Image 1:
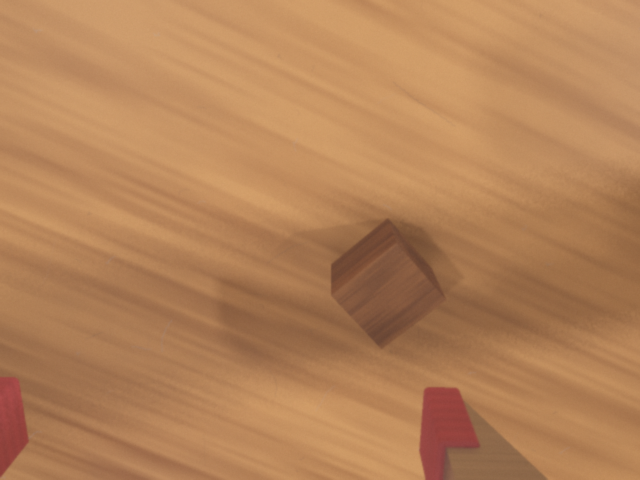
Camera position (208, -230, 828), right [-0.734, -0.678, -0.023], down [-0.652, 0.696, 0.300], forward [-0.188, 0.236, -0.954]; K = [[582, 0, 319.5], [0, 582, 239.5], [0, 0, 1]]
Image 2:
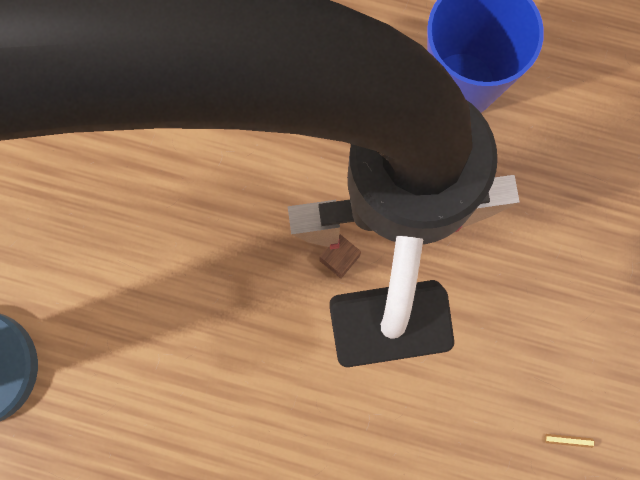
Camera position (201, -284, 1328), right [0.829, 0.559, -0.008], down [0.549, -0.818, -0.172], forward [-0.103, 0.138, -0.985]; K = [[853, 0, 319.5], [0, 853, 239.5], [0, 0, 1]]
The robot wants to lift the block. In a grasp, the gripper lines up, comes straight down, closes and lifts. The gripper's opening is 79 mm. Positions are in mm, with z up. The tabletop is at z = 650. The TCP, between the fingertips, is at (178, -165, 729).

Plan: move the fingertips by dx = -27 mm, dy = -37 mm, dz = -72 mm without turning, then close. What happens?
It's held firmly, and lifts cleanly.

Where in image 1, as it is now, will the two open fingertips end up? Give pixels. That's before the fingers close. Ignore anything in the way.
(280, 254) and (535, 259)
